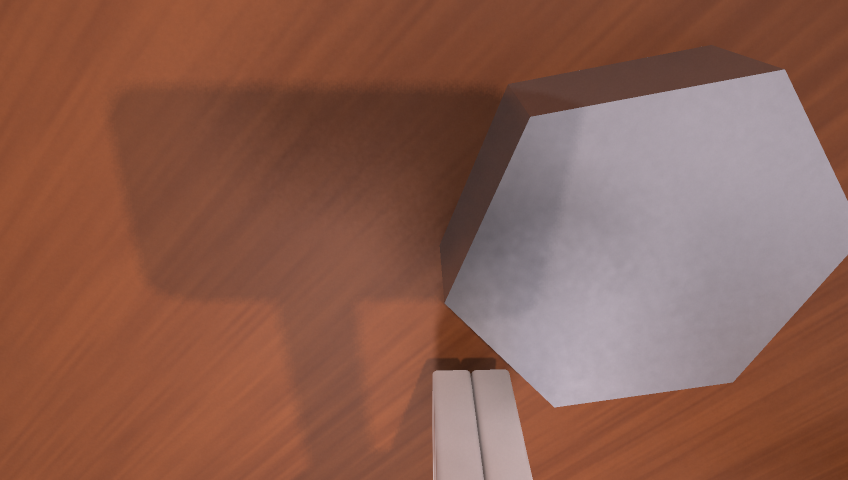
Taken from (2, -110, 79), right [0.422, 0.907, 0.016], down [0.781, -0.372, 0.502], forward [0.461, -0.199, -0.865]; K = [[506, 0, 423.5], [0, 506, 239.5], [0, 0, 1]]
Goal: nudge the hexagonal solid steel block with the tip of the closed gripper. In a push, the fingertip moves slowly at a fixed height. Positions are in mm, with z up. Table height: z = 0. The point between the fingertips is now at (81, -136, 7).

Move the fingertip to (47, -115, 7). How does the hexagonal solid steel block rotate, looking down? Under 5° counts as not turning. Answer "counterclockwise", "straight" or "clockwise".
clockwise
